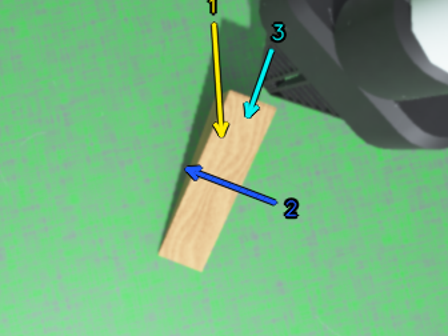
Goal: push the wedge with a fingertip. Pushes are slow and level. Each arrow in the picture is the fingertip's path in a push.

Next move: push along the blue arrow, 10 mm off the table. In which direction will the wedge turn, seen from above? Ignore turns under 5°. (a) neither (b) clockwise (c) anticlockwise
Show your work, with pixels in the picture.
The push goes from (274, 202) to (187, 169).
In the picture, it goes mostly left.
The center of mass is at (221, 160).
The push's line passes below the center of mass.
Pushing left, below the center of mass, turns it clockwise.
Answer: b
